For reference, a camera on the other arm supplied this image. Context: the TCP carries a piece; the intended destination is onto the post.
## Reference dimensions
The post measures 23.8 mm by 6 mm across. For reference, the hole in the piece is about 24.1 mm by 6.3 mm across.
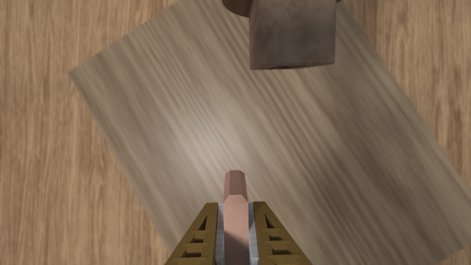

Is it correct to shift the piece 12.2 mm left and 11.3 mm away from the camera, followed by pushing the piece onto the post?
Yes. It's already straight, so go ahead.
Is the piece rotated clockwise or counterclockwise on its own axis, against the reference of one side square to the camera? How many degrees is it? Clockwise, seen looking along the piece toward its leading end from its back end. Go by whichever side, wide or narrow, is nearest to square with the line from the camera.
Counterclockwise, 9°
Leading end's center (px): (283, 67)
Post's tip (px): (235, 181)
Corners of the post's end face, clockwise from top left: (230, 170), (239, 170), (241, 194), (229, 195)
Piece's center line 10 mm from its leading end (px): (283, 21)
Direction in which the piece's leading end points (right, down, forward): [0.02, 0.99, 0.15]
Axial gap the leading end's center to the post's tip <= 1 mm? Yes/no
No
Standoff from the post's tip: 30.0 mm
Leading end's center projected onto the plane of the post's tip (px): (283, 196)
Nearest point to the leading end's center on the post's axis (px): (232, 70)
